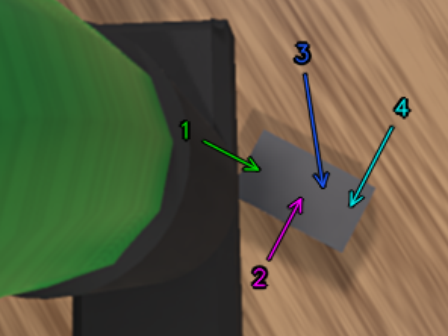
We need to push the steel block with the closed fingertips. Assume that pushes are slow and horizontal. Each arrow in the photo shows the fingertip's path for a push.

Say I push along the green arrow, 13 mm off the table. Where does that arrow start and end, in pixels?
From [203, 141] to [257, 169]

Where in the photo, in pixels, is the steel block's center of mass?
[303, 192]

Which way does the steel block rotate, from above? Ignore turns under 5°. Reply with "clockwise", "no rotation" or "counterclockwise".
no rotation
